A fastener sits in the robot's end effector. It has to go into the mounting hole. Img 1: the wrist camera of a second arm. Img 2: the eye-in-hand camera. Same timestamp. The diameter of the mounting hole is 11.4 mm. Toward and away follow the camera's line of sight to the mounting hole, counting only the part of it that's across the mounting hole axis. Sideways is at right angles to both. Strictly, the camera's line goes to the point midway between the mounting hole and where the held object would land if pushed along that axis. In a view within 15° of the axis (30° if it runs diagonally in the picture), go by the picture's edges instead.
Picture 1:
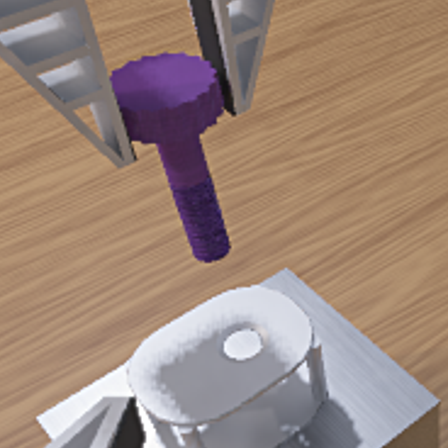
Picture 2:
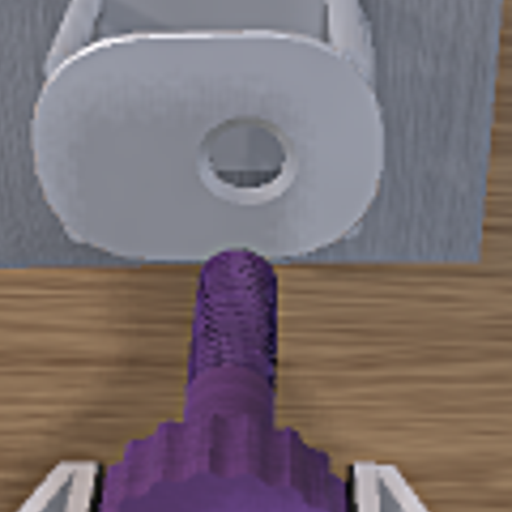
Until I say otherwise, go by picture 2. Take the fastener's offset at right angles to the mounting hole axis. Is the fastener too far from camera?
No
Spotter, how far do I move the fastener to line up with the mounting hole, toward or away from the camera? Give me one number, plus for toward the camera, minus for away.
-2.9 mm
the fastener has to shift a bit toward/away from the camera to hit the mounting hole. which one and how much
away, 2.9 mm
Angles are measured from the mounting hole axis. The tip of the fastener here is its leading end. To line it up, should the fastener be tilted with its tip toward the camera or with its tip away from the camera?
Tilt it 2.9° with its tip toward the camera.
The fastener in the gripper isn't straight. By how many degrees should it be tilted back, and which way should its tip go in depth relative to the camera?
2.9°, tip toward the camera
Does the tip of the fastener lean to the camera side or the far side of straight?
It leans to the far side, by 2.9°.
